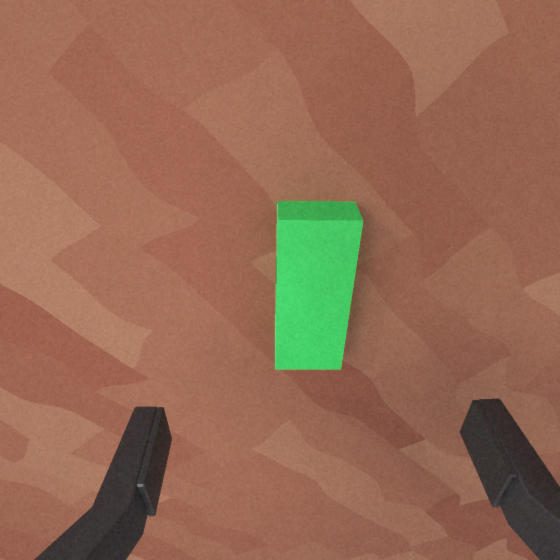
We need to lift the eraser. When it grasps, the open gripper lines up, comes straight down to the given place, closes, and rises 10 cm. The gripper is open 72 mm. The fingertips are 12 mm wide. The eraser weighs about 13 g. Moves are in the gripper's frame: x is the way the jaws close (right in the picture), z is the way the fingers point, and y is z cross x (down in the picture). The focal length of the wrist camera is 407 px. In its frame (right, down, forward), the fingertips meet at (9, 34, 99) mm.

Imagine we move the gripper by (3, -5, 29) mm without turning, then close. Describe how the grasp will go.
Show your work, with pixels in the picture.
Open fingertips: (194, 326) and (438, 322)
Their height above the table: 19 mm
Way in: clear.
Between the pads: nothing. They close 7 mm short of it.
Answer: The fingers miss it, and close on air.
